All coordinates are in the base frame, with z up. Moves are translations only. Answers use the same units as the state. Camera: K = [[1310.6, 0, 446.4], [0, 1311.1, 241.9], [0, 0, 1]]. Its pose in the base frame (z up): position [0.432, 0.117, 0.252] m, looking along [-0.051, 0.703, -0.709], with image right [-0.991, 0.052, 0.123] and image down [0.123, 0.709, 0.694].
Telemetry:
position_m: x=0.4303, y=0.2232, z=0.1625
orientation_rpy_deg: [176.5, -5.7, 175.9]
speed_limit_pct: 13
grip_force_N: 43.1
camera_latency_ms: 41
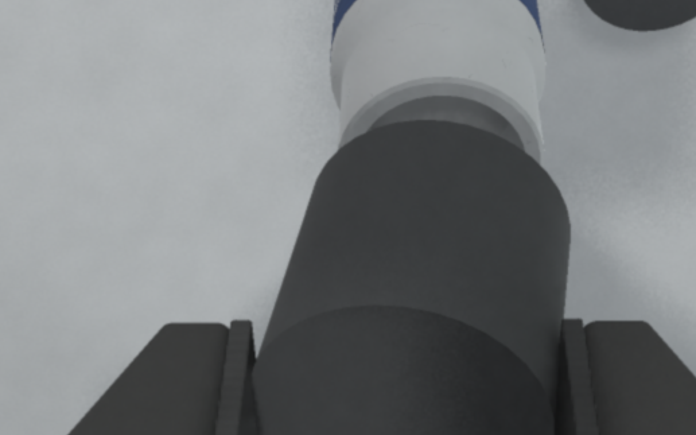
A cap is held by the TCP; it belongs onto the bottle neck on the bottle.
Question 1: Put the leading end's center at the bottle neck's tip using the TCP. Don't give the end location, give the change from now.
x=-0.0018, y=0.0044, z=-0.0156
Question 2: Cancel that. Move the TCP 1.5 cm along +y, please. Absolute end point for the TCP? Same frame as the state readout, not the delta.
x=0.4303, y=0.2382, z=0.1625
